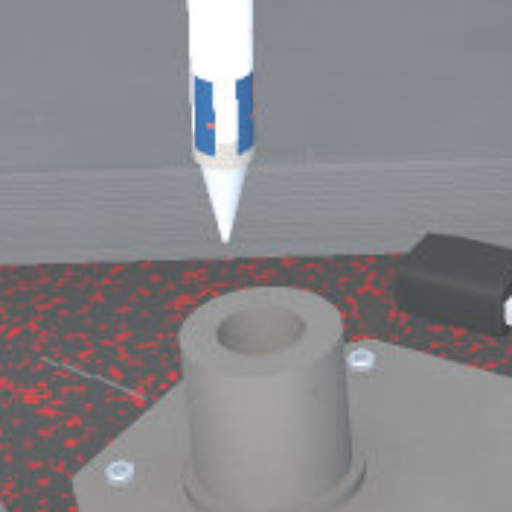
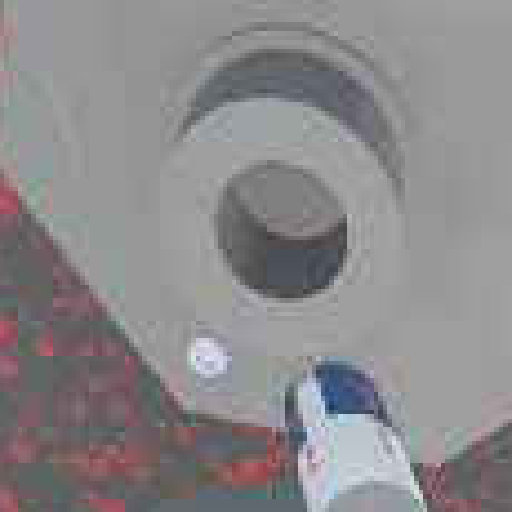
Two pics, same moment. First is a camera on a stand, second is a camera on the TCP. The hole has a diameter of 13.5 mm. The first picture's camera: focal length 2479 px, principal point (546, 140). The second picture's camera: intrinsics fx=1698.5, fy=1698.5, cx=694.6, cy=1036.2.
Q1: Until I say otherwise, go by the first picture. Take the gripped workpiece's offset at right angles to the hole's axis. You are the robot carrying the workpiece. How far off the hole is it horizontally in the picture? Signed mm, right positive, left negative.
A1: -3.8 mm

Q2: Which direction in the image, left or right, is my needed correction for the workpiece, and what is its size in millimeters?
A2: Right, 3.8 mm

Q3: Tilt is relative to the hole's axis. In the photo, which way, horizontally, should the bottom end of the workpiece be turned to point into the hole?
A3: Right

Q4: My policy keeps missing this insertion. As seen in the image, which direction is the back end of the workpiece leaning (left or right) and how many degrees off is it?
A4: Right, 4 degrees

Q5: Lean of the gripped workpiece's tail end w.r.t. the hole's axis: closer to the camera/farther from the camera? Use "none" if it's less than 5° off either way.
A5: Closer

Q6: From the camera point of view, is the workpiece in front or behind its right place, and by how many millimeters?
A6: In front, 5.2 mm

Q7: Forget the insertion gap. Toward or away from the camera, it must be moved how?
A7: Away from the camera
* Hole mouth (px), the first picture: (260, 330)
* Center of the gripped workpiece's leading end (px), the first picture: (225, 239)
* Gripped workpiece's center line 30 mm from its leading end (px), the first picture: (222, 69)
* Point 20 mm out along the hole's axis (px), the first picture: (249, 217)
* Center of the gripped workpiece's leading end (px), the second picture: (313, 349)
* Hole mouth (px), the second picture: (281, 232)
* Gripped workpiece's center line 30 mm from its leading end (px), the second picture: (350, 462)
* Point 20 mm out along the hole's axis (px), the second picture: (270, 291)
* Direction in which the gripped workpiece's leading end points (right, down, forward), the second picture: [-0.27, -0.61, 0.74]
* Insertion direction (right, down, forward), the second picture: [-0.13, -0.64, 0.76]
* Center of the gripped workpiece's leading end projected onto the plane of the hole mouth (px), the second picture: (320, 288)
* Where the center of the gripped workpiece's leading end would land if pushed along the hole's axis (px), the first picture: (237, 352)

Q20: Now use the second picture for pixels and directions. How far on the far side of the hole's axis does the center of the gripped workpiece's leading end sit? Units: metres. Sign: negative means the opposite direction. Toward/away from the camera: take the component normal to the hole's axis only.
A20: 0.0044

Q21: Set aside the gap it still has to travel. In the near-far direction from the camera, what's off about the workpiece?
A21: It's too far from the camera.
